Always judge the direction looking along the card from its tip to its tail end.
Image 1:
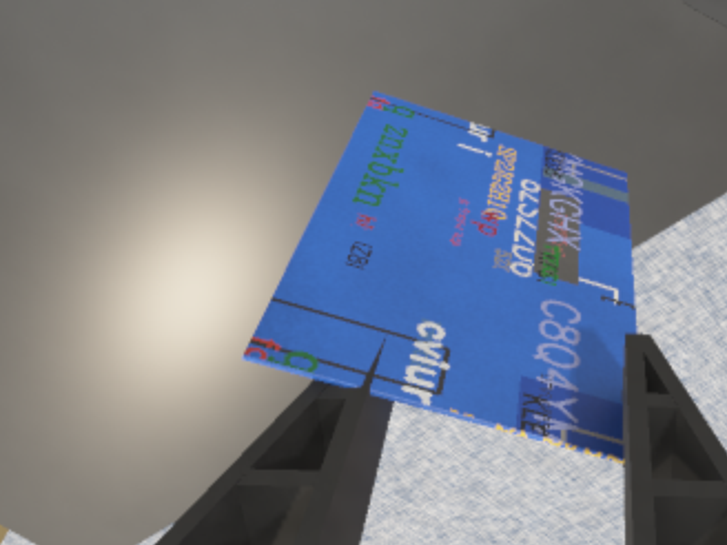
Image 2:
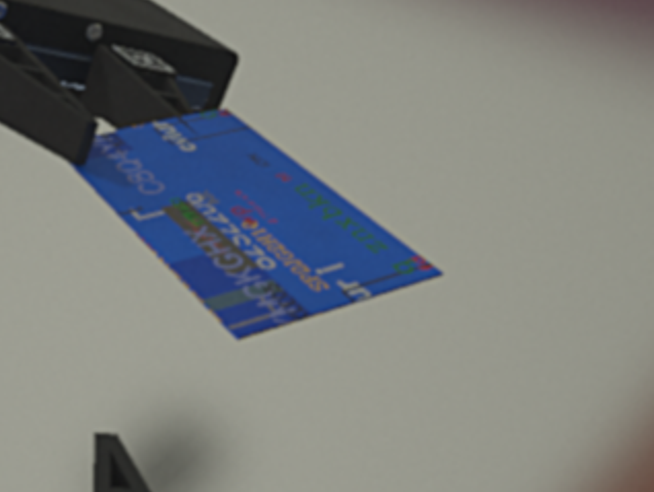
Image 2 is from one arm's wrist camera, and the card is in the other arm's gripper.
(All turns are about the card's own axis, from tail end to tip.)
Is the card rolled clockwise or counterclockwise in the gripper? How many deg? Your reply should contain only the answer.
18.8° counterclockwise
